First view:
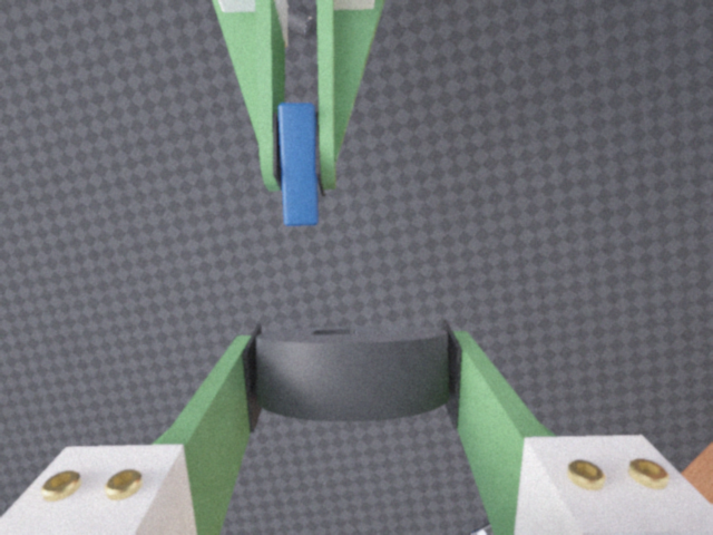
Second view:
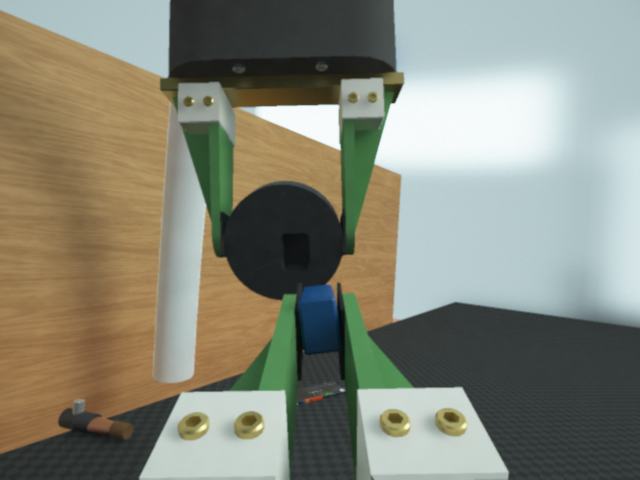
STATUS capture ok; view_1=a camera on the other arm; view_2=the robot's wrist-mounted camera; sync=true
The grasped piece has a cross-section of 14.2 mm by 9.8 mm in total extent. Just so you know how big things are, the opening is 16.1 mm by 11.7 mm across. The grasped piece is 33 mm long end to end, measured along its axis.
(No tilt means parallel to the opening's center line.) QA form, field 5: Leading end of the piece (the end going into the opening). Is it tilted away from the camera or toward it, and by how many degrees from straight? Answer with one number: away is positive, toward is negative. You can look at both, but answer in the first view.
15°

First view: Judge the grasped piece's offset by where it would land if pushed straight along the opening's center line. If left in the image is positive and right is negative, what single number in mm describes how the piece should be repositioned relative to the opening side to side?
-9 mm

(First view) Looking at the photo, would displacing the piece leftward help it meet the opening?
No

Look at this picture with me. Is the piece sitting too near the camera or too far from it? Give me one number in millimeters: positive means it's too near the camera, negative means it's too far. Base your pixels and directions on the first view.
-11 mm

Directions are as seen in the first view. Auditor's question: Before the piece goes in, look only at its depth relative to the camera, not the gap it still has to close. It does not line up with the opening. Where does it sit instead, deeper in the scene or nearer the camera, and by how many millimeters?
Deeper in the scene, 11 mm
